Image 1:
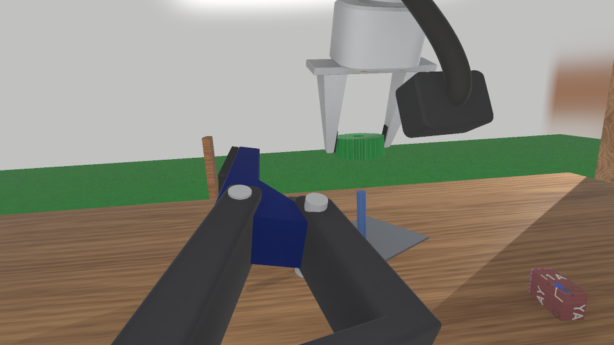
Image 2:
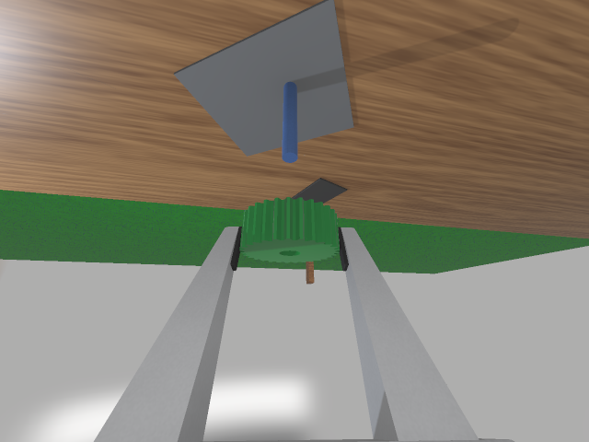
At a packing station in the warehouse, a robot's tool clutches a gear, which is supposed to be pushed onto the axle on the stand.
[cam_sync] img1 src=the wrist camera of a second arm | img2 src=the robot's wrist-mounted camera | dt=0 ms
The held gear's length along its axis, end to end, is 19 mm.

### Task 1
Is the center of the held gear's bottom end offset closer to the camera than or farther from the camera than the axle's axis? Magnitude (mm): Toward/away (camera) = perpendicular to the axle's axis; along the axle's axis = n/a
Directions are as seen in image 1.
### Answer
farther, 3.8 mm
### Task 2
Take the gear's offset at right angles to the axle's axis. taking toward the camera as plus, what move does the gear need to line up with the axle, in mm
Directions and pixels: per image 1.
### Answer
+3.8 mm
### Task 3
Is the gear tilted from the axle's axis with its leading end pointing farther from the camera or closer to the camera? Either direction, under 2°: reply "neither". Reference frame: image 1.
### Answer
neither
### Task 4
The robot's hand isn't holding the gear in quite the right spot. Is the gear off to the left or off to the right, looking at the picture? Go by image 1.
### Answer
It's off to the left.
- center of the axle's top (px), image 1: (361, 191)
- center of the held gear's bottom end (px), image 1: (358, 154)
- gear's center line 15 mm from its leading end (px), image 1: (358, 140)
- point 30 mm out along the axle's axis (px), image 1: (360, 162)
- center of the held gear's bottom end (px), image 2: (290, 219)
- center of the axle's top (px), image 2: (289, 157)
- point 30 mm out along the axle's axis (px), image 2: (289, 203)
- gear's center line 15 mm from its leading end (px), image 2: (290, 245)
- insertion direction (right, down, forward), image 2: [0.00, -0.93, 0.38]
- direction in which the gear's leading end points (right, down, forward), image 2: [0.00, -0.93, 0.38]
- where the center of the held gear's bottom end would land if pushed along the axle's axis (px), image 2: (290, 162)
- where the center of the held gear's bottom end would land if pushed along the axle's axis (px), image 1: (358, 190)
